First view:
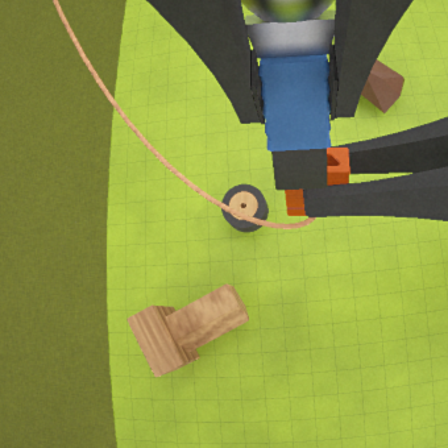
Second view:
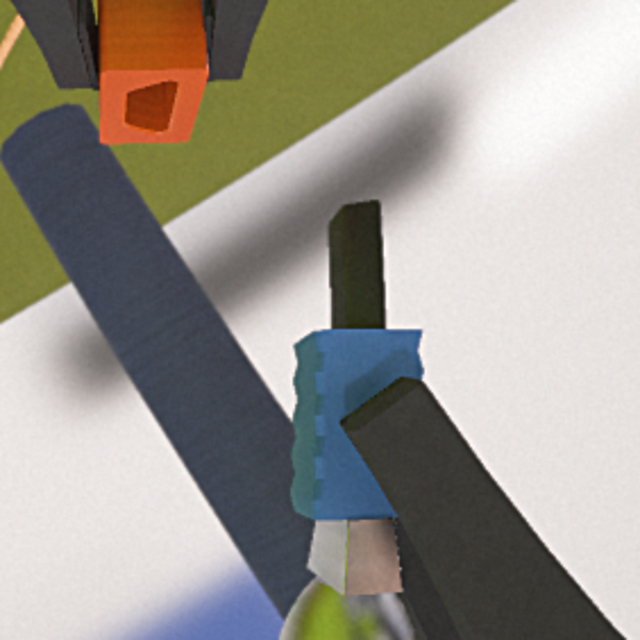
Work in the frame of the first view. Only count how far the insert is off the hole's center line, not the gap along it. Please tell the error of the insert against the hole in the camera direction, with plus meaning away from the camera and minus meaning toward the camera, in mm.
-33.1 mm
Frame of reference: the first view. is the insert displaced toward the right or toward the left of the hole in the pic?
toward the left
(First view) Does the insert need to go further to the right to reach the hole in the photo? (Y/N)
Y
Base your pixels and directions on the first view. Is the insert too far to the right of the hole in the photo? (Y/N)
N
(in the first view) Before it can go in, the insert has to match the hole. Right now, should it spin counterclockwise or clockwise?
clockwise
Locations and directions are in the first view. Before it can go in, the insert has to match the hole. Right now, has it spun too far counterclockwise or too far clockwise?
counterclockwise
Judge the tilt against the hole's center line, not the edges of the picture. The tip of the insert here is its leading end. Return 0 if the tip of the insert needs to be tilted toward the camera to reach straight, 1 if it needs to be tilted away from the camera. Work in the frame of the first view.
1
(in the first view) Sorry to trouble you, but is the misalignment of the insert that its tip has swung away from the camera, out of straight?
No
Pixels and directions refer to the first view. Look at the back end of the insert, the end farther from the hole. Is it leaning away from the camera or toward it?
Away
